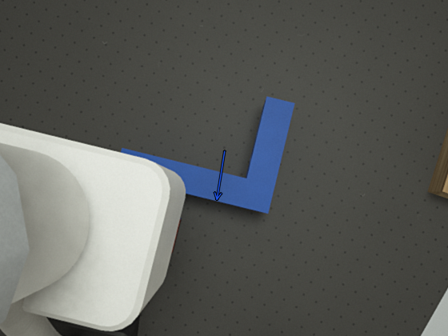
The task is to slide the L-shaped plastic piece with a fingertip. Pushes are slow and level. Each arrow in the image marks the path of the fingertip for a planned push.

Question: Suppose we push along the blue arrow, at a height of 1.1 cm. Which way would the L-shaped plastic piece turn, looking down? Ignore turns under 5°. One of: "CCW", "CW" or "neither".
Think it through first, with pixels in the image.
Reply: The push goes from (224, 151) to (216, 199).
In the image, it goes mostly down.
The center of mass is at (221, 168).
The push's line passes through the center of mass.
Pushing down, through the center of mass, slides it with almost no turn.
Answer: neither
